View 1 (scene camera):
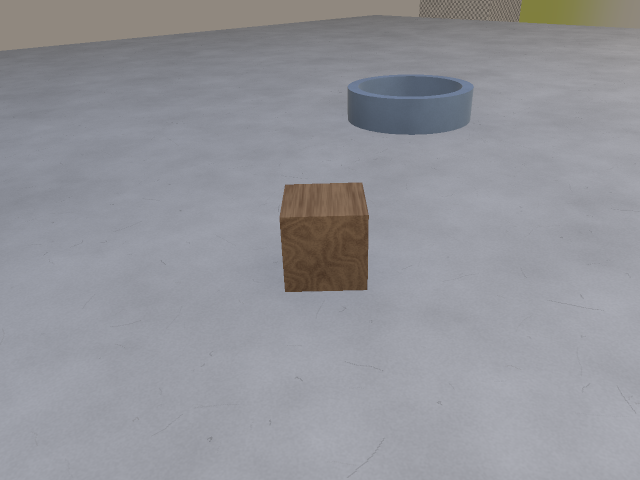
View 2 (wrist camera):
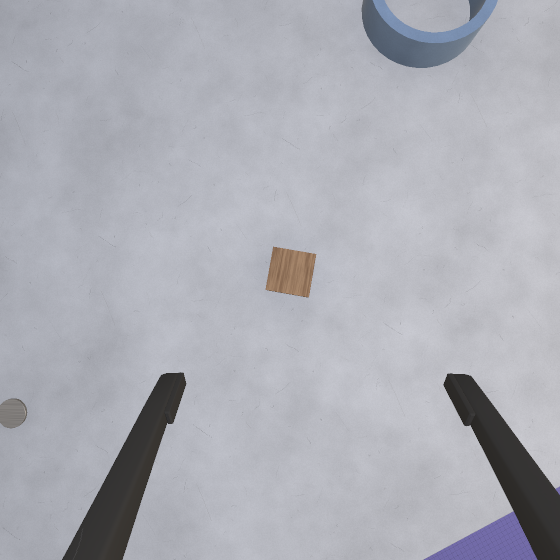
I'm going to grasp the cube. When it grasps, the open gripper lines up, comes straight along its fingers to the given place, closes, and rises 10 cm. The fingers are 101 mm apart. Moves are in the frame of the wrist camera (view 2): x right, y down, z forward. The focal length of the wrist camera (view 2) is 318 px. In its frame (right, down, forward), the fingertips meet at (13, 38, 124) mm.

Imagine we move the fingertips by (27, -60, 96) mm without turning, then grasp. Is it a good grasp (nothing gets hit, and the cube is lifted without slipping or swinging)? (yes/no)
no
